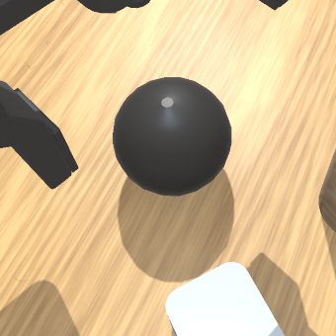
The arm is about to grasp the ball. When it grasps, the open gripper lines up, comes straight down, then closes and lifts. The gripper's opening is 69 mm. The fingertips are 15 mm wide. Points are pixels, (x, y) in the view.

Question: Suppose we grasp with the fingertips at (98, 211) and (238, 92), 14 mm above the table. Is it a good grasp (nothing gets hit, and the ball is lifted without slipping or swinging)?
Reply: Yes.
